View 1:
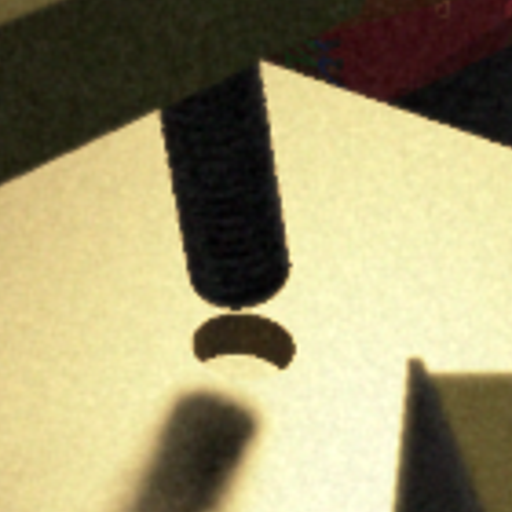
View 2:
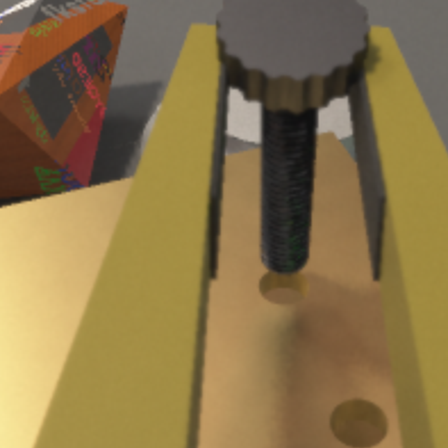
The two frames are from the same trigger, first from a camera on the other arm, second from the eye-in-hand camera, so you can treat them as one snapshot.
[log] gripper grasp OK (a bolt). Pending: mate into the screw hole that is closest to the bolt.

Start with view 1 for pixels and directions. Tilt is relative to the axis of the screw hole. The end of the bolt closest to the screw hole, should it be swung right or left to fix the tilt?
It should be swung left.
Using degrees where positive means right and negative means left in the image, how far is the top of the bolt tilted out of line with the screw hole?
-10°
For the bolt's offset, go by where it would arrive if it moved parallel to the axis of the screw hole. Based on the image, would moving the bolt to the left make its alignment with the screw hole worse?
Yes
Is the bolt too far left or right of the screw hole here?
left
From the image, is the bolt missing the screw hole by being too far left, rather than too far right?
Yes
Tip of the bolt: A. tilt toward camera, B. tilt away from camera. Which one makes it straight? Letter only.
A
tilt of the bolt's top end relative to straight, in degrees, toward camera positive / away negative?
+10°
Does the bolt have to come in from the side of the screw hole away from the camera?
No
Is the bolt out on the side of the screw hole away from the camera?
No
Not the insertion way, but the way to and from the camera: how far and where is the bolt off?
1 mm too close to the camera
